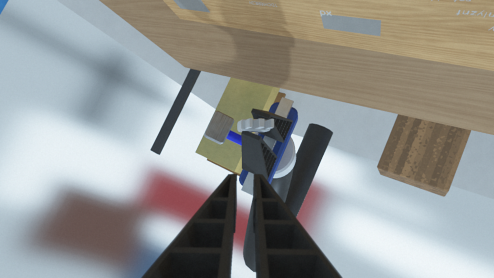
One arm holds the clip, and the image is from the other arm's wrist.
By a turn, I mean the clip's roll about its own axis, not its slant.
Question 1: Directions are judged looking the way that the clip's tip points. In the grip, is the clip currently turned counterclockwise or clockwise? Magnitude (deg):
Clockwise, 25 degrees

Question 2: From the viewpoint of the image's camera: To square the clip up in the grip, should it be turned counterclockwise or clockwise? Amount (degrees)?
Clockwise, 25 degrees

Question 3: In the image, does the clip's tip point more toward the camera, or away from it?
Toward
